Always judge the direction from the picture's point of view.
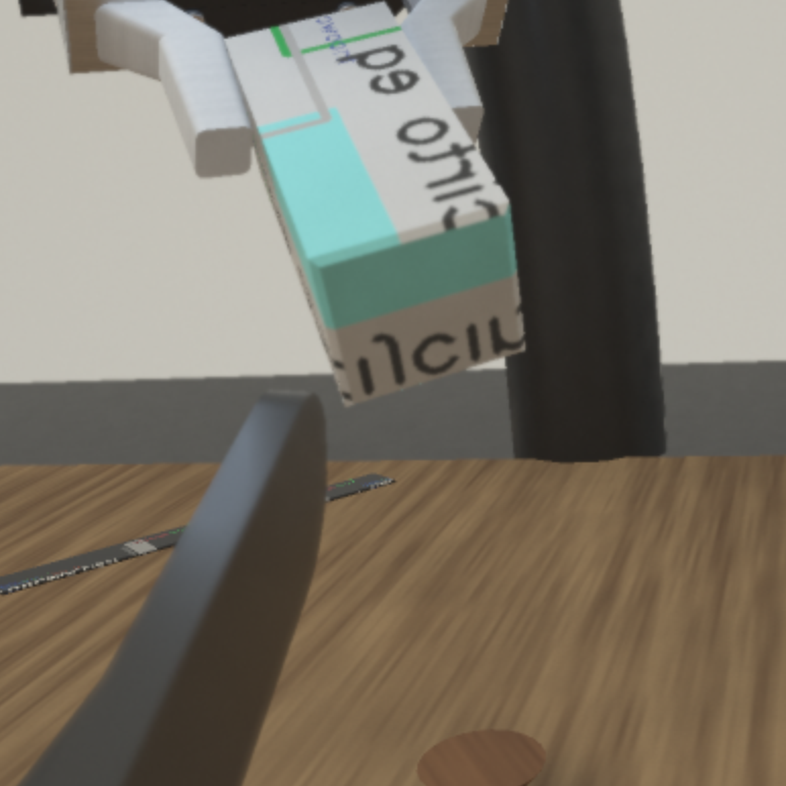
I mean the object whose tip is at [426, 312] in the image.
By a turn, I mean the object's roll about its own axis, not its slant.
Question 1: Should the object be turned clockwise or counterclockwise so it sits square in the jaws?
clockwise
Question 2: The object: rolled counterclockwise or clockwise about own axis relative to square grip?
counterclockwise
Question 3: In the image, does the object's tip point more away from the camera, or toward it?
toward
